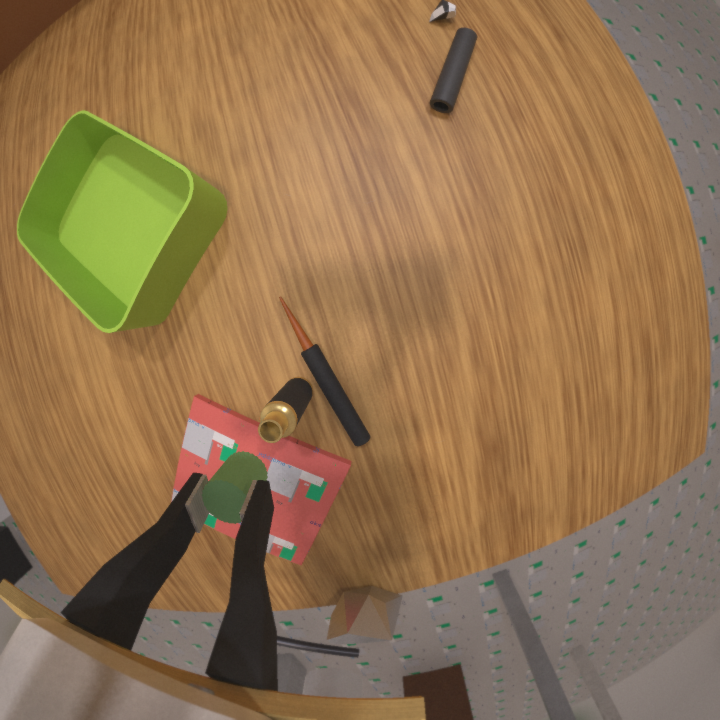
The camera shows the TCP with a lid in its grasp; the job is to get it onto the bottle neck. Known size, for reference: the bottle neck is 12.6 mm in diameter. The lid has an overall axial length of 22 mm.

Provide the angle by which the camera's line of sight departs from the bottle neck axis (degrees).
27
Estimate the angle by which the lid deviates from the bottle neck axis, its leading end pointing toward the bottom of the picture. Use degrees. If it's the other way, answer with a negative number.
0
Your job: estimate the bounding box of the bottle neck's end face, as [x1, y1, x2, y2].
[257, 419, 282, 443]
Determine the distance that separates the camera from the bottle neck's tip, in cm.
16.9 cm
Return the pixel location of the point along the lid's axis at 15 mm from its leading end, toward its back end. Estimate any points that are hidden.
[233, 491]
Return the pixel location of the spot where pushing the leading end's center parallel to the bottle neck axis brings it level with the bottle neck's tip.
[271, 433]
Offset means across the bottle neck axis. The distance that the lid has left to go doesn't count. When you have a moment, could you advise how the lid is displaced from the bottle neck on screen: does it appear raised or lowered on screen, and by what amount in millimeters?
Lowered, 1.1 mm
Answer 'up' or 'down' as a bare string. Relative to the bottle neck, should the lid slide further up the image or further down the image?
up
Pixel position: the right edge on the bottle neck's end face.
[282, 432]
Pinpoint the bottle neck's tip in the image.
[270, 431]
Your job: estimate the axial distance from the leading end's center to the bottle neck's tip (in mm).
39.4
